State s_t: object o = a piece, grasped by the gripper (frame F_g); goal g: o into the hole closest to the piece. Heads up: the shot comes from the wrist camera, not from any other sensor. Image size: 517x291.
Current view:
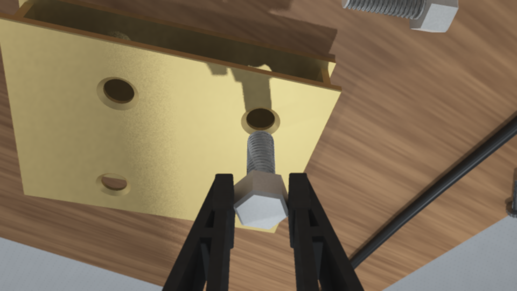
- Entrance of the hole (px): (260,122)
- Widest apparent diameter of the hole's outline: 29 px
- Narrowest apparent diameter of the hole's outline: 22 px
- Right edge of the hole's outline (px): (275,122)
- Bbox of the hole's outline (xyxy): [246, 110, 275, 132]
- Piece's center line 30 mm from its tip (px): (261,198)
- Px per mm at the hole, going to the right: 2.6
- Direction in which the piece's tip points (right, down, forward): [0.00, -0.61, 0.79]
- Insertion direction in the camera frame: [0.00, -0.69, 0.73]
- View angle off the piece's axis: 37.2°
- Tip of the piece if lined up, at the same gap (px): (260,140)

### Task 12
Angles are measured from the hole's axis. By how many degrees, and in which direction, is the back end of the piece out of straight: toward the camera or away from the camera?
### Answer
5.6°, toward the camera

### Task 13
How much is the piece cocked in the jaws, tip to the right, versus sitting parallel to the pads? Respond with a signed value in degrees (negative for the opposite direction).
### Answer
0.0

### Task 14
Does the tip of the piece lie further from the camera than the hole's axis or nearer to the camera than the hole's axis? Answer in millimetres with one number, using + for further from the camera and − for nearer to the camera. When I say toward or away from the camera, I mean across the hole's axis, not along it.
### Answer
0
